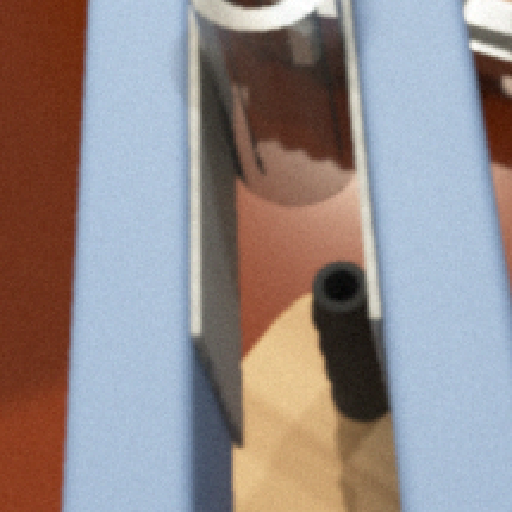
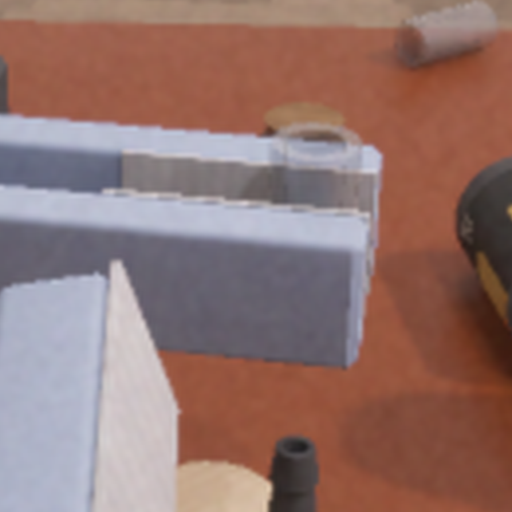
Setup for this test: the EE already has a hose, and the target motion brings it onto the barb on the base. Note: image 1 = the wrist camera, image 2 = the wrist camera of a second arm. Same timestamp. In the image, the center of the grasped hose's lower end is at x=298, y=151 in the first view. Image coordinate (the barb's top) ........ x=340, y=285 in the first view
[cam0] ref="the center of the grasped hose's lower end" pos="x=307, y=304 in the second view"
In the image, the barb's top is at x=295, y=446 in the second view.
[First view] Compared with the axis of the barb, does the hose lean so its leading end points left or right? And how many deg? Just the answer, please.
0.6 degrees left
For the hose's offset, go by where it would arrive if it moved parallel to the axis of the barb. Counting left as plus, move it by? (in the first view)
-1.2 mm
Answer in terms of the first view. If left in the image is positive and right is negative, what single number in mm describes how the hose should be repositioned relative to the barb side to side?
-1.2 mm
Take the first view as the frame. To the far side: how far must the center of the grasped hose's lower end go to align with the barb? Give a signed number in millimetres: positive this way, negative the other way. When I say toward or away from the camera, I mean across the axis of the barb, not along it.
-0.8
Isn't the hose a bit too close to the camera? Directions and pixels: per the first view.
No
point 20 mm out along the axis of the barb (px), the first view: x=317, y=181
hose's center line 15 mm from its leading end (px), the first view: x=277, y=54
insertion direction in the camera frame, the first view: [0.20, 0.66, 0.72]
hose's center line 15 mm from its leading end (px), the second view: x=312, y=213
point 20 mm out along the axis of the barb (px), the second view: x=301, y=333
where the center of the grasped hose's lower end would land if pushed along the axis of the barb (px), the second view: x=300, y=442
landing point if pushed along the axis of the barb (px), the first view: x=328, y=281
